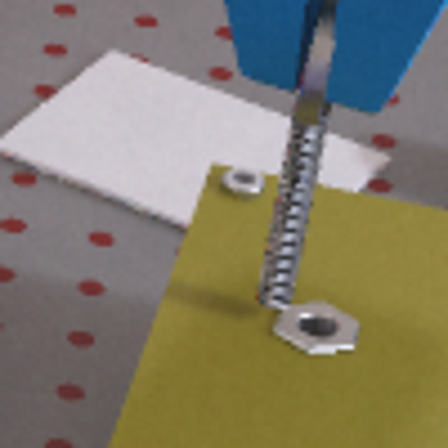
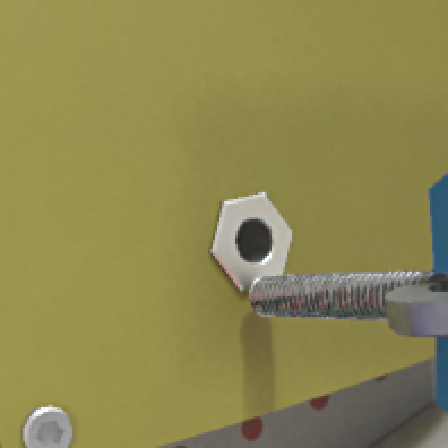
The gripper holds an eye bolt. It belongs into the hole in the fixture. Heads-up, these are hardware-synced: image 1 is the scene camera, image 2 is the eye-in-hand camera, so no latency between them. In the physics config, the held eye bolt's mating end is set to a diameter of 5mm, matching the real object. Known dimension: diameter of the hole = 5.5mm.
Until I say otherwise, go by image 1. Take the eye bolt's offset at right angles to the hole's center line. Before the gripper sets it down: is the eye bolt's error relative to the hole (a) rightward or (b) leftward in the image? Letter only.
b
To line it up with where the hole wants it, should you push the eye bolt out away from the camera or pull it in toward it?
Pull in
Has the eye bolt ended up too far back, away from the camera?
Yes
